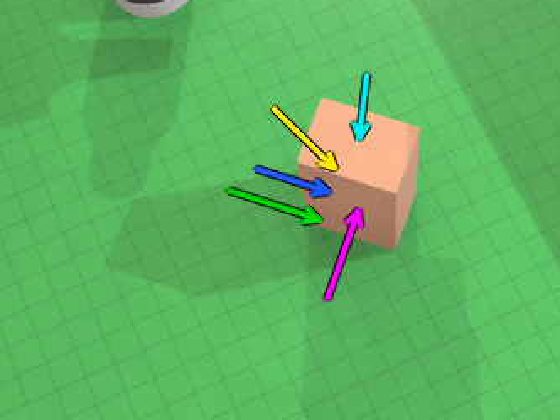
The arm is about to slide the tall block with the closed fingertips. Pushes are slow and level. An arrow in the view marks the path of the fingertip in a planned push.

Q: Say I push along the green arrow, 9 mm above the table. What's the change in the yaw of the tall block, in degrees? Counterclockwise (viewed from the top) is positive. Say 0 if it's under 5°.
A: 17
